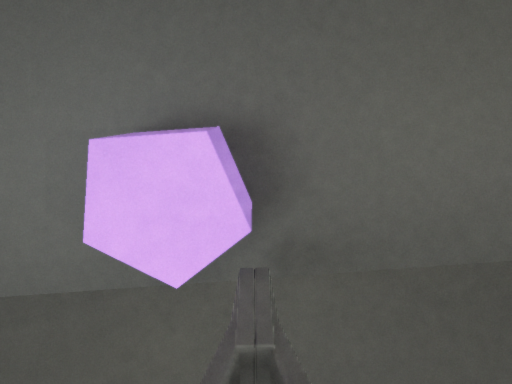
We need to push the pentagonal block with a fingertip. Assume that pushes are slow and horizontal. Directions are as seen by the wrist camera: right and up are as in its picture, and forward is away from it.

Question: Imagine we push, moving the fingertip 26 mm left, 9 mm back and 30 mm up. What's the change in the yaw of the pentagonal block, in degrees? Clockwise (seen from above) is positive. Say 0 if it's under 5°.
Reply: 0

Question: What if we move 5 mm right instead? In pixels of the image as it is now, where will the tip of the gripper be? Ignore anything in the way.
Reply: (264, 285)
